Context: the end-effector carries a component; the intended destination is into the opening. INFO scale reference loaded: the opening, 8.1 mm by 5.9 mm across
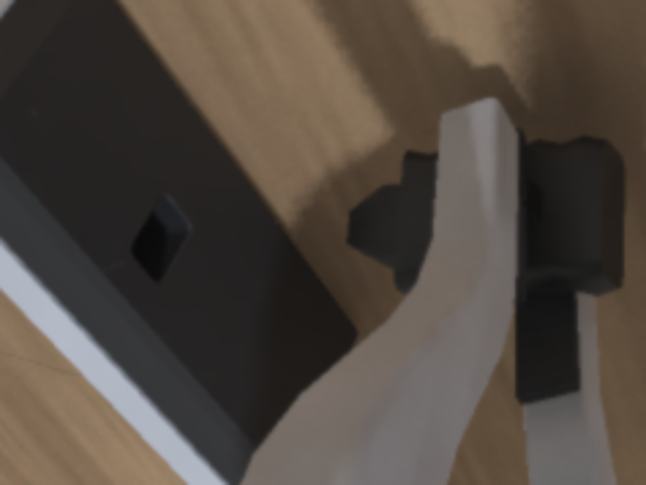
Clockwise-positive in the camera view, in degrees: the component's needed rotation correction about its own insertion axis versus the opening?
24°
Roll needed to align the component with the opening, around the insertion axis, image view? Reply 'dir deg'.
cw 24
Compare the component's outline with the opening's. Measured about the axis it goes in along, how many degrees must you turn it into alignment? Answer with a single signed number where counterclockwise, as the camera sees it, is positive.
-24 degrees
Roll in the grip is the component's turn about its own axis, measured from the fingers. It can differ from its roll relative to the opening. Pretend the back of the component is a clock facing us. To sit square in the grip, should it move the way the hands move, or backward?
It should move the way the hands move, 24°.
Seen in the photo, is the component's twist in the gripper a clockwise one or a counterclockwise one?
It's a counterclockwise twist.
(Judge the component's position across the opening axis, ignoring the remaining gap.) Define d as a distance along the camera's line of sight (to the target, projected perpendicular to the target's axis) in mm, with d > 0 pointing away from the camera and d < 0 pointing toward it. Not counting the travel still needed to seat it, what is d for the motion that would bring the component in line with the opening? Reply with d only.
-4
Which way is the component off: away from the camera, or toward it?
away
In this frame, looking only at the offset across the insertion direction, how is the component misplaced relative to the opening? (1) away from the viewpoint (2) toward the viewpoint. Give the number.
1
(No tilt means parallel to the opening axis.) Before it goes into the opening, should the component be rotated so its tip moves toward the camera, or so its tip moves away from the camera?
It should be rotated so its tip moves away from the camera.
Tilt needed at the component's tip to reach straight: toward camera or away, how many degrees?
Away, 8°
